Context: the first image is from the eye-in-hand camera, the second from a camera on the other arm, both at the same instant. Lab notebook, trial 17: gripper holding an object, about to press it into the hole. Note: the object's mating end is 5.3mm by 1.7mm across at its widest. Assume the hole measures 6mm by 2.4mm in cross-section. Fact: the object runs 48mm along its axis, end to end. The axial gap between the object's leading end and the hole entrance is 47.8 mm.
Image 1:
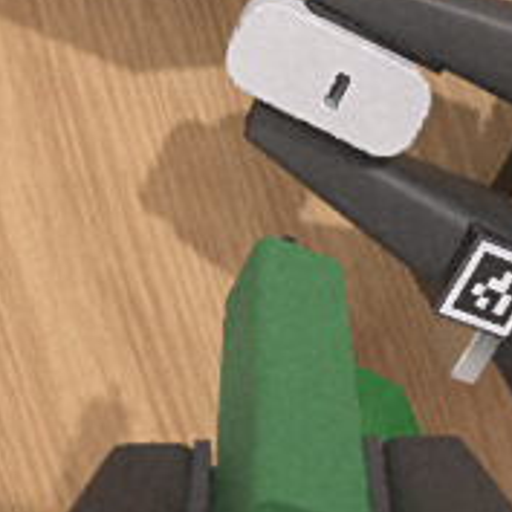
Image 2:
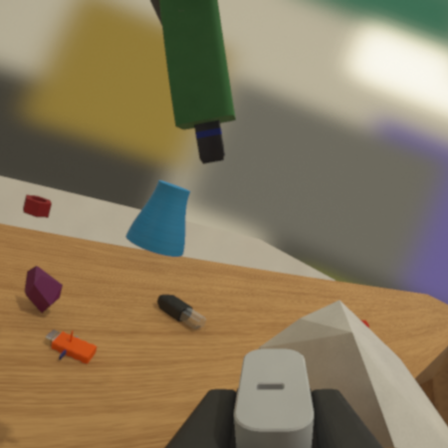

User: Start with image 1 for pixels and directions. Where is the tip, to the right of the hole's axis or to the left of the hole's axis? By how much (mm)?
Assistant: 9.3 mm left
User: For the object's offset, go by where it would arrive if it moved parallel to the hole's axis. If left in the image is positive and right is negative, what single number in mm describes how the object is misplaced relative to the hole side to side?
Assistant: +9.3 mm
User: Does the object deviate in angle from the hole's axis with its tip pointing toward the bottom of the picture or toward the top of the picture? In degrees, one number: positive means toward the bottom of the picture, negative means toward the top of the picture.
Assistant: -10
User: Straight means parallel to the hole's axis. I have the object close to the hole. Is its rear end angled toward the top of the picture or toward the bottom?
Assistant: Bottom
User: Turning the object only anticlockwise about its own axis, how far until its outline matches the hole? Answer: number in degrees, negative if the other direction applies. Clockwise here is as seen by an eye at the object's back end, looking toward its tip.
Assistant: -3
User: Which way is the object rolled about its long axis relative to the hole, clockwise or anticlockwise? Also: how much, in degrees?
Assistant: 3° anticlockwise
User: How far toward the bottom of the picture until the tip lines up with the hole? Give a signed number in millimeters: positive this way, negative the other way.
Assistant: -8.0
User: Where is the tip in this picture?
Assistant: [281, 249]
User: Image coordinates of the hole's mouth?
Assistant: [337, 91]
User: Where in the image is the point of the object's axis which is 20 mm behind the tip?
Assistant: [284, 351]
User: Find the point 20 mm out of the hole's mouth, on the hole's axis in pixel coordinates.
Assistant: [345, 123]
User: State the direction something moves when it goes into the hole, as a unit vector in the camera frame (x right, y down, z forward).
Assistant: [-0.01, -0.20, 0.98]
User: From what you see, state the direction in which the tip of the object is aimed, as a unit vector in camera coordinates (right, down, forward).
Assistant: [-0.02, -0.36, 0.93]
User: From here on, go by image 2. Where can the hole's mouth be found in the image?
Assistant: [269, 386]
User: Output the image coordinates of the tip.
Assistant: [213, 162]
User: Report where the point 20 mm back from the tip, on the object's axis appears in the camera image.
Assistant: [198, 69]
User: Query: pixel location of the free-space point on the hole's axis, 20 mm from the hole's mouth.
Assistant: [269, 301]
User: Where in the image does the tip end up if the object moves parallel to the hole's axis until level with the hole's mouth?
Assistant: [221, 374]
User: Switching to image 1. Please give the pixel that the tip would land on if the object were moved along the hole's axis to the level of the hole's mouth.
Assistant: [280, 139]
